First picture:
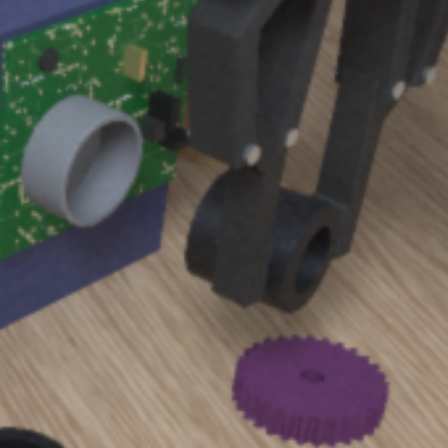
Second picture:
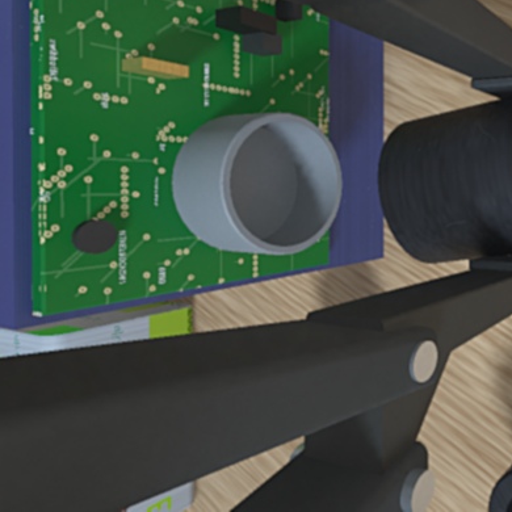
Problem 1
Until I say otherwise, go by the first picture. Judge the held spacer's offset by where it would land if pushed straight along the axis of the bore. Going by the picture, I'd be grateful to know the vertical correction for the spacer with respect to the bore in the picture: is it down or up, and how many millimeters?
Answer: Down, 0.9 mm
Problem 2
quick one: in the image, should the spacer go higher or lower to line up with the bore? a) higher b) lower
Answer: b
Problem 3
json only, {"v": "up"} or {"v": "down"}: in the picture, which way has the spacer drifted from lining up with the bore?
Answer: {"v": "up"}
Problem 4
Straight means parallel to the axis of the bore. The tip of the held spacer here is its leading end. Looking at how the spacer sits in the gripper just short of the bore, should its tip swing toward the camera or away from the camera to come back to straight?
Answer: Its tip should swing 8° away from the camera.
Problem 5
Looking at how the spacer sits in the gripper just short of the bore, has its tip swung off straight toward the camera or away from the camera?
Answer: Its tip has swung 8° toward the camera.
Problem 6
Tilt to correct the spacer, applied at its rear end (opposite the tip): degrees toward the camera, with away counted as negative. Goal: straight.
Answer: 8°
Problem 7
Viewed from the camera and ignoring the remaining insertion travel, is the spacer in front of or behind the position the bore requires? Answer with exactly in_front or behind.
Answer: in_front
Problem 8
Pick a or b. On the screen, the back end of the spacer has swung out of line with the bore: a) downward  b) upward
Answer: b
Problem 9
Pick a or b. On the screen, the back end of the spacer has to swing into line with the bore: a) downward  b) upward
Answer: a
